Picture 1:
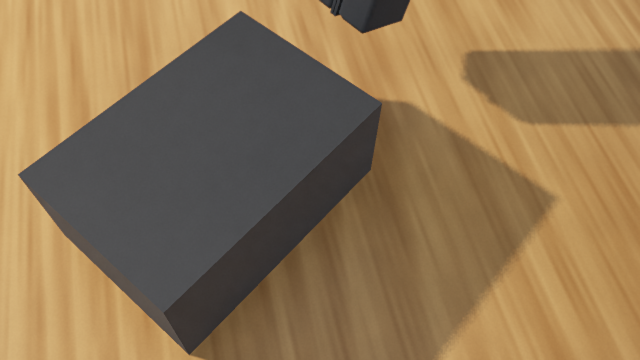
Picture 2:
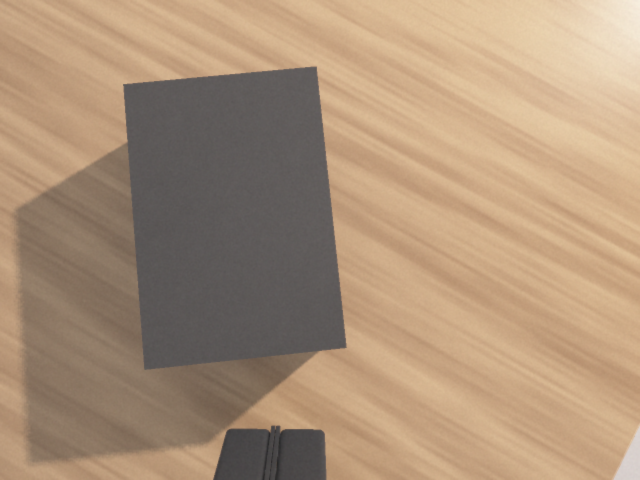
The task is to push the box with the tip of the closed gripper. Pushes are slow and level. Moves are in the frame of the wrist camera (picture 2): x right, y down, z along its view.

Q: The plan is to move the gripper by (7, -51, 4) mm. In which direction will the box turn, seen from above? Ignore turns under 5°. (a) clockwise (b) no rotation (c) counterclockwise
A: c

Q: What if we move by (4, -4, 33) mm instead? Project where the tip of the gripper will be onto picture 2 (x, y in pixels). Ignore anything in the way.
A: (294, 407)
